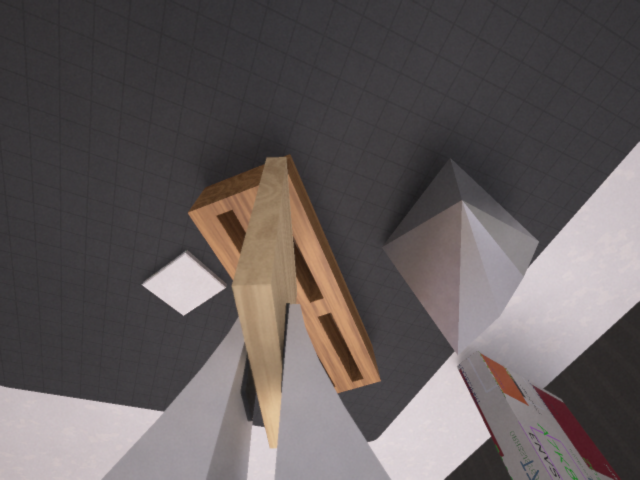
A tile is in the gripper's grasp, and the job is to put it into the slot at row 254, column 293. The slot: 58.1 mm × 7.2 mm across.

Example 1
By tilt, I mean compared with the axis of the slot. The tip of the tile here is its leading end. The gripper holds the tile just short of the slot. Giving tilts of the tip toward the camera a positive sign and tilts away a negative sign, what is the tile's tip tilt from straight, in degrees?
+2°

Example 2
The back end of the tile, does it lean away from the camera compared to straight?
Yes

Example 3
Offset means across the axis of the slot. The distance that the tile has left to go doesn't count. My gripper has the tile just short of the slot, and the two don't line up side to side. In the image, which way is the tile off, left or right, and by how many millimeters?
Left, 4.5 mm

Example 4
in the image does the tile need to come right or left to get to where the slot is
right

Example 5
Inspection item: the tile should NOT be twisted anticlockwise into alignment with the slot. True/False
False

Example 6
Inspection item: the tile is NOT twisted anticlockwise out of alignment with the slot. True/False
True

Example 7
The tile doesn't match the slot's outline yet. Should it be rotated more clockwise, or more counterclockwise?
It should be rotated more counterclockwise.

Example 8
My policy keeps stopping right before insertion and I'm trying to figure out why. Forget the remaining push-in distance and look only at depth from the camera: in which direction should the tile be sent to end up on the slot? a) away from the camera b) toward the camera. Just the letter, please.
a

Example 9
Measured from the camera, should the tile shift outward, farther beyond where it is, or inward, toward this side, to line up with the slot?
Outward

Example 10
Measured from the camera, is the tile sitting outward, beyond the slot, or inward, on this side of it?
Inward
